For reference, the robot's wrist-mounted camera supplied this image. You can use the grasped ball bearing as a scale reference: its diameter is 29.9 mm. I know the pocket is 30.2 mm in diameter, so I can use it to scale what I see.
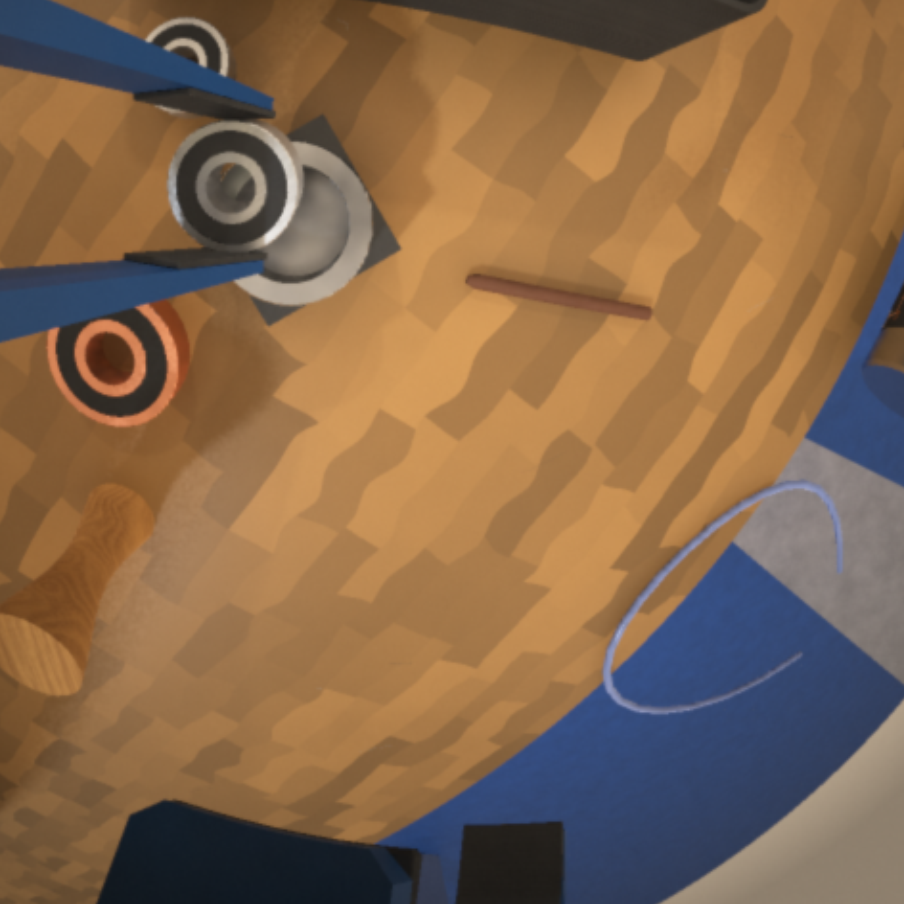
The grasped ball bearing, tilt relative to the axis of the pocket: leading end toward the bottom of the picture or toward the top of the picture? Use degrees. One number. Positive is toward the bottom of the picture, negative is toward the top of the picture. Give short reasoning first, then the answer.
Leading end at (242, 179)
10 mm back along its center line: (234, 185)
If it were straight, that would be at (235, 177)
The difference has a component of 8.2 px toward the bottom of the picture
At about 4.45 px/mm, that's 8.2 / 4.45 = 1.8 mm
Its rear end leans asin(1.8 / 10) = 10° that way, so its leading end points toward the top of the picture
Answer: -10

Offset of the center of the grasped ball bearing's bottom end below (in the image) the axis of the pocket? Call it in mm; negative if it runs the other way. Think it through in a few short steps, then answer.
Leading end at (242, 179), pocket at (289, 223)
Gap along the axis ≈ 4.2 mm
Pushed straight in, it lands at (245, 179)
Its miss has a component of 44.1 px toward the top of the picture
Scale that way ≈ 4.02 px/mm
Offset = 44.1 / 4.02 = 11.0 mm
Answer: -11.0

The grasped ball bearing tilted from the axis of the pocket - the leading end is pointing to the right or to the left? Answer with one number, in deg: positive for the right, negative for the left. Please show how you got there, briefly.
Leading end at (242, 179)
10 mm back along its center line: (234, 185)
If it were straight, that would be at (235, 177)
The difference has a component of 1.3 px to the left
At about 4.33 px/mm, that's 1.3 / 4.33 = 0.3 mm
Its rear end leans asin(0.3 / 10) = 2° that way, so its leading end points to the right
Answer: 2

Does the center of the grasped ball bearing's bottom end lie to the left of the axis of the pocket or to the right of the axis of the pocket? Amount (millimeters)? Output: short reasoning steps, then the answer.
Leading end at (242, 179), pocket at (289, 223)
Gap along the axis ≈ 4.2 mm
Pushed straight in, it lands at (245, 179)
Its miss has a component of 44.1 px to the left
Scale that way ≈ 3.96 px/mm
Offset = 44.1 / 3.96 = 11.1 mm
Answer: 11.1 mm left
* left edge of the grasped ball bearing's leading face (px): (184, 179)
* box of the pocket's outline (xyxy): [230, 163, 349, 283]
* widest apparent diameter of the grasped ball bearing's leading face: 122 px
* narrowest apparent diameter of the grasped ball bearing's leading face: 118 px
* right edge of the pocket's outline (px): (350, 223)
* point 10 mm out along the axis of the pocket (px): (286, 225)
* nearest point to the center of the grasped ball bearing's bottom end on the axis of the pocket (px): (288, 224)
